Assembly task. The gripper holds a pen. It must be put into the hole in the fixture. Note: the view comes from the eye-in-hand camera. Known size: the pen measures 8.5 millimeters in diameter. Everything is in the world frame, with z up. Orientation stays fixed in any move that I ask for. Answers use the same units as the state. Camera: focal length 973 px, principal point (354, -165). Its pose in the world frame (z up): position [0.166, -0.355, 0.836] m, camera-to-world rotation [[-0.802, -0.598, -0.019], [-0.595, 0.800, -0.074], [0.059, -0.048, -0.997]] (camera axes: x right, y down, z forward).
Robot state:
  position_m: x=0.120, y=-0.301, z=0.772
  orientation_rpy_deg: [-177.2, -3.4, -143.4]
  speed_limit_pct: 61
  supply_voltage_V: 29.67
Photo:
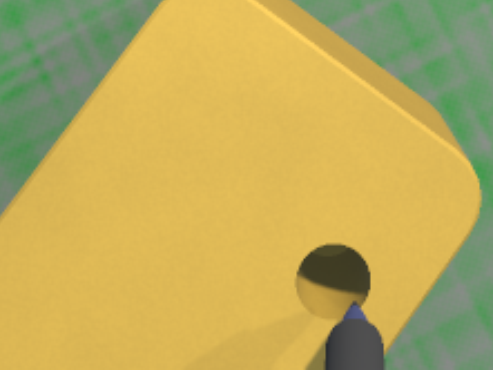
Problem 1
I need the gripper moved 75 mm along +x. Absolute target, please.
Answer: x=0.195, y=-0.301, z=0.772

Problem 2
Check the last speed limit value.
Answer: 61%
